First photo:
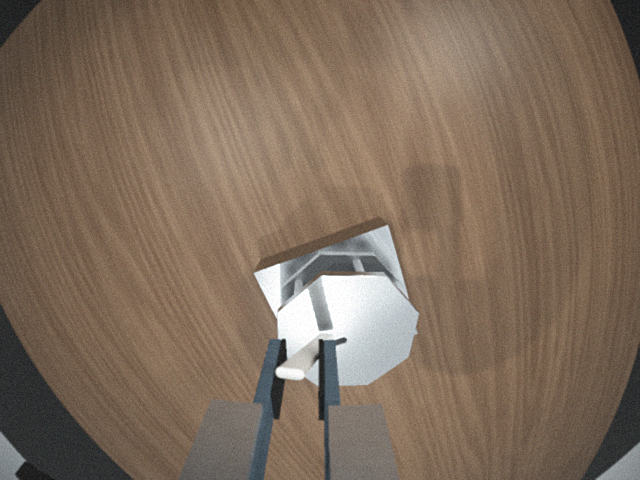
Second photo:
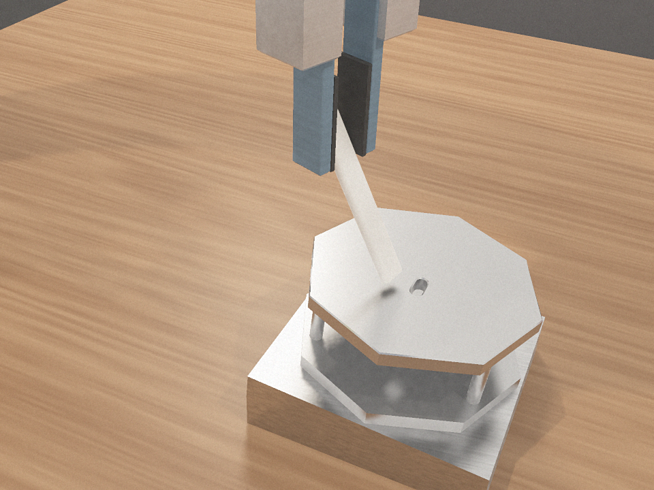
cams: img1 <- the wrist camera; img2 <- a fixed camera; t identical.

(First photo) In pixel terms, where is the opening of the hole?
[338, 342]
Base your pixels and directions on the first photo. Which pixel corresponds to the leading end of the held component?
[326, 336]
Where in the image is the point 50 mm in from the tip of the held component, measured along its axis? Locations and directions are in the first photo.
[306, 357]
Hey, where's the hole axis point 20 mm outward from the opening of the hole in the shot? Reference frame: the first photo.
[341, 365]
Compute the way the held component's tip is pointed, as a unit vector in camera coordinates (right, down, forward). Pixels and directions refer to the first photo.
[0.18, 0.15, 0.97]
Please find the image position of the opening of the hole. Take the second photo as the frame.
[419, 286]
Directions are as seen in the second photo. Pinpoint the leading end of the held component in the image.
[391, 276]
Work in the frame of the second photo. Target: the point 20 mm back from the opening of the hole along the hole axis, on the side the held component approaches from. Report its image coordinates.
[430, 241]
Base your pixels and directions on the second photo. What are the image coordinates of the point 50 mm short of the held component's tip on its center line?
[339, 149]
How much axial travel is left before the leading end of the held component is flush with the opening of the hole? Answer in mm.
3.5 mm
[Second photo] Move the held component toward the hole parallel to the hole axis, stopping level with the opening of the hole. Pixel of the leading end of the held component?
[390, 284]
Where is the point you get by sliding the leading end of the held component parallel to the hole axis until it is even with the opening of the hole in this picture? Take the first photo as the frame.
[326, 332]
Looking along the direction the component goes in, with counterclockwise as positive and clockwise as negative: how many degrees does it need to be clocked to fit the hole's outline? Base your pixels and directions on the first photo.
20.4°
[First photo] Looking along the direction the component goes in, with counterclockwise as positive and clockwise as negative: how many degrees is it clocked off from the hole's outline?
-20.4°
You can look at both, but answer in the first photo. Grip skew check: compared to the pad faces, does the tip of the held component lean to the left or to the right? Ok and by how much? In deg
right, 10.2°
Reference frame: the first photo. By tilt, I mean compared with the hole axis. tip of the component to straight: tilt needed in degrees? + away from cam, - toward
-28.6°
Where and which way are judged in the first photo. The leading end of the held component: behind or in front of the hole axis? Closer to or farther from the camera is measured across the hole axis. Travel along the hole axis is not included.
in front
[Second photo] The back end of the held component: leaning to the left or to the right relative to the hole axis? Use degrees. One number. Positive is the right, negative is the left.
-29.5
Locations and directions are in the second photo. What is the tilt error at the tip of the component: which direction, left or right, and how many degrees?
Right, 29.5°
